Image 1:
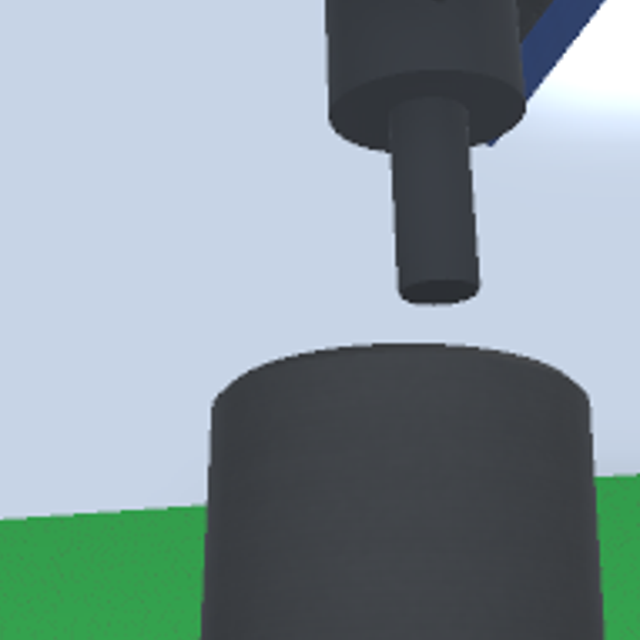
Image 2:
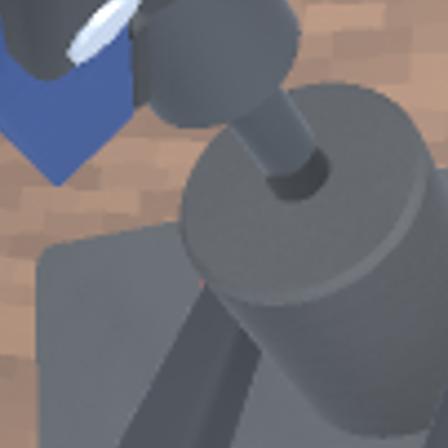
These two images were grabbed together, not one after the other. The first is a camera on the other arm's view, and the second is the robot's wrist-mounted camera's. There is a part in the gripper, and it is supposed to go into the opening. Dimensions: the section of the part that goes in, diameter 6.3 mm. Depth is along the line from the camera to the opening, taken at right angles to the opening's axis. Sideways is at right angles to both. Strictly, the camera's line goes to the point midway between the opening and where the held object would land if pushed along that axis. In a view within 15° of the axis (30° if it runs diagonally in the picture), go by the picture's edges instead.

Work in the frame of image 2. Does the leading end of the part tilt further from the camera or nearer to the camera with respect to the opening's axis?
nearer

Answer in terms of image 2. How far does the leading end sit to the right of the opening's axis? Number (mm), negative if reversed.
0

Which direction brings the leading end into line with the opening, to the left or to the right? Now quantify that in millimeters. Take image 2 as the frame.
0 mm

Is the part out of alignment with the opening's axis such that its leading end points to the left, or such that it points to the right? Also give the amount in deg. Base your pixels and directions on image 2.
2 degrees right

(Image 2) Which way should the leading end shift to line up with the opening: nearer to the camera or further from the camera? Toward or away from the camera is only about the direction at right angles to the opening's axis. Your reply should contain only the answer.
further
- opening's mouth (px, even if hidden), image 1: [395, 403]
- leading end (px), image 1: [439, 292]
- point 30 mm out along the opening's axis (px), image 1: [393, 48]
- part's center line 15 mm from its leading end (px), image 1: [427, 114]
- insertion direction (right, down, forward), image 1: [0.02, 0.87, -0.49]
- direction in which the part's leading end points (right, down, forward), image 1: [0.06, 0.87, -0.48]
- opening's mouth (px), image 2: [298, 173]
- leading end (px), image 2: [286, 150]
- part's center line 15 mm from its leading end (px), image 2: [220, 58]
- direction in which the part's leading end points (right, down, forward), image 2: [0.47, 0.59, 0.66]
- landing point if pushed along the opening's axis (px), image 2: [315, 194]
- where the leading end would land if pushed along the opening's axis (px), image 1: [441, 397]

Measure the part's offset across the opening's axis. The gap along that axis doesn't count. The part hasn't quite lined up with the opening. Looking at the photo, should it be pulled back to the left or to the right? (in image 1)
It should be pulled back to the left.
